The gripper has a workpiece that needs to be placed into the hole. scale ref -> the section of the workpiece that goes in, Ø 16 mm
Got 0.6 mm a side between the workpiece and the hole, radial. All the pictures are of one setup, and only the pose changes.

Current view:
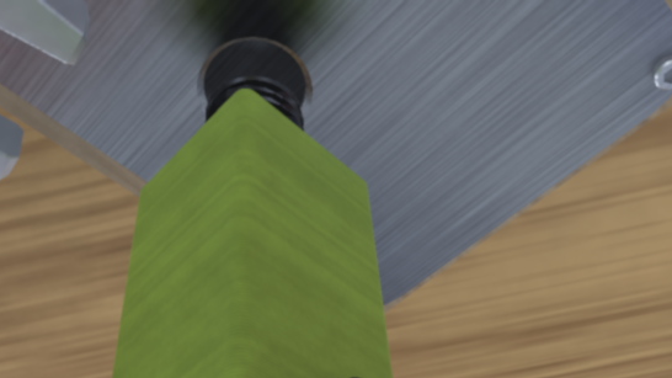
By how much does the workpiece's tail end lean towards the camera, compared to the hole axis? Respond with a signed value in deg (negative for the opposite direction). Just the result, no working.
0
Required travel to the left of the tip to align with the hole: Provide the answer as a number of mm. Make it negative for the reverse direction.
0.0
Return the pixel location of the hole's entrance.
(255, 92)
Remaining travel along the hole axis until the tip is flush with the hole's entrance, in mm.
7.6 mm

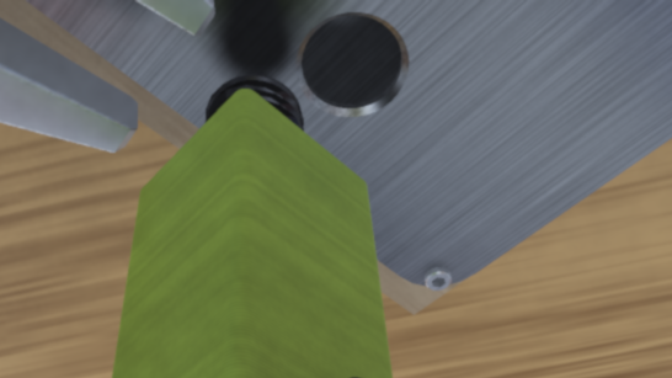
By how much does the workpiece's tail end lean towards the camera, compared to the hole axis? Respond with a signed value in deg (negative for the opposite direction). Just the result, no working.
1
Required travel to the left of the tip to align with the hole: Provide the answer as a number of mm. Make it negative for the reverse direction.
-16.7
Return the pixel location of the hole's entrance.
(352, 67)
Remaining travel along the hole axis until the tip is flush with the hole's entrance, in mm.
11.2 mm

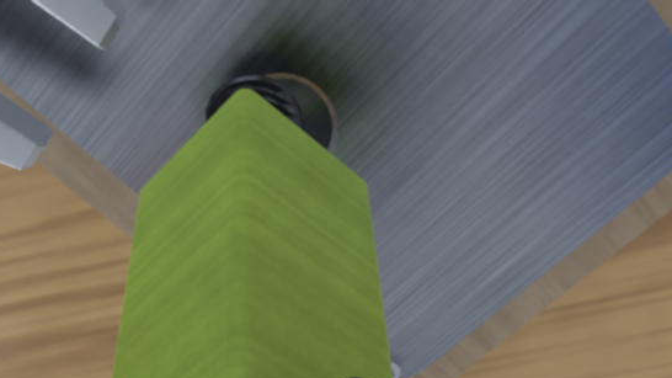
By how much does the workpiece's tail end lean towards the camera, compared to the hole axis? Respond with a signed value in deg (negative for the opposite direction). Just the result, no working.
-14
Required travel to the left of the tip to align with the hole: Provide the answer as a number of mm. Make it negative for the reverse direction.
-5.1
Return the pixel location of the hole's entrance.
(282, 130)
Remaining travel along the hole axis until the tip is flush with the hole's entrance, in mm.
8.3 mm
